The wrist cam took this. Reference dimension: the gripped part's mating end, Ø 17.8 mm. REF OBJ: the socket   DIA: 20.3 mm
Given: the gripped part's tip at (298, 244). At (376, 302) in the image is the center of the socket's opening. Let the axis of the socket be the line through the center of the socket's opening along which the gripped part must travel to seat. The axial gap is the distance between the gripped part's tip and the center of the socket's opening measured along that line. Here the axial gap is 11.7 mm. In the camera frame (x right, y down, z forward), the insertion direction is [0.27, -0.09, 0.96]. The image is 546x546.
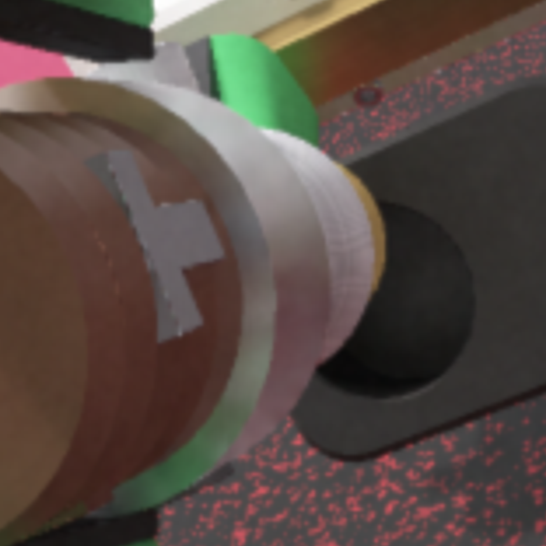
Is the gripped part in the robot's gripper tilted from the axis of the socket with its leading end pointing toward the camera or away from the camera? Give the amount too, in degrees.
0°
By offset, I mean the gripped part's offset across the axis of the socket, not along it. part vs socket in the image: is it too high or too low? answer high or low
high
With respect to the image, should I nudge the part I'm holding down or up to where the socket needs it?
down
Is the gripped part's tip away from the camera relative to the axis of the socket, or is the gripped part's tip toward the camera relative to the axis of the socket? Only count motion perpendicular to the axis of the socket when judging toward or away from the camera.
away
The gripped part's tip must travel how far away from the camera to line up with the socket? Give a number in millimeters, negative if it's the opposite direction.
-2.3
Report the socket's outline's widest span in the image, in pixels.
195 px
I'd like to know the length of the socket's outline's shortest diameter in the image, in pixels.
187 px
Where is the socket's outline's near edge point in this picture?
(467, 273)
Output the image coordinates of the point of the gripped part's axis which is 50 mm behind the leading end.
(61, 302)
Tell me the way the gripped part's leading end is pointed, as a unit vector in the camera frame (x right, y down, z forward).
[0.27, -0.09, 0.96]
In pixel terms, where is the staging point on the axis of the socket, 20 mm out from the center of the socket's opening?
(320, 326)
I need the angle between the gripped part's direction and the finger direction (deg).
9°
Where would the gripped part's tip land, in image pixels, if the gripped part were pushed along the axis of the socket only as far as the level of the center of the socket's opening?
(332, 236)
